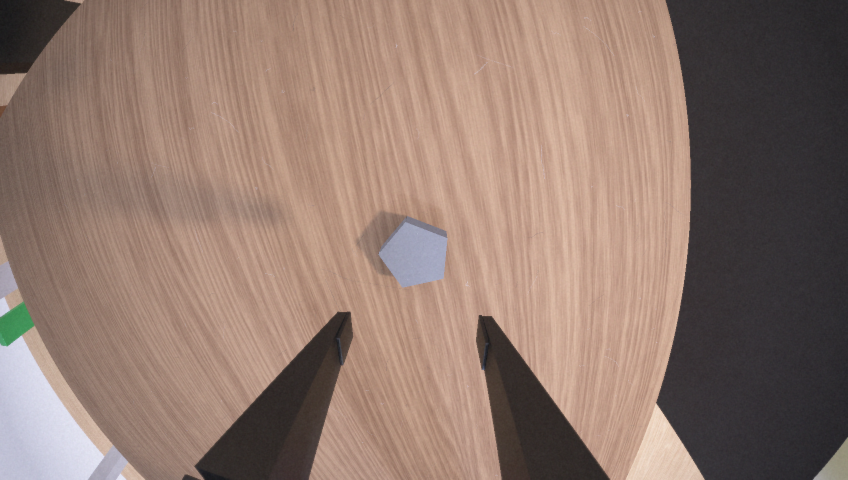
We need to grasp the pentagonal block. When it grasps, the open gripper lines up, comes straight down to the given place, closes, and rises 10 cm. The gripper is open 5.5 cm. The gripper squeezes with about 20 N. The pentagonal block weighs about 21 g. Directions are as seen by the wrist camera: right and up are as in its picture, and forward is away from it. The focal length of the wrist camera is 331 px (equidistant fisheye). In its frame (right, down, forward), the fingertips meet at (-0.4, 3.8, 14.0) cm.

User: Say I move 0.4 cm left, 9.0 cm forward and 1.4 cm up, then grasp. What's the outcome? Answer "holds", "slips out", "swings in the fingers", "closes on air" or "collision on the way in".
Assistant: holds
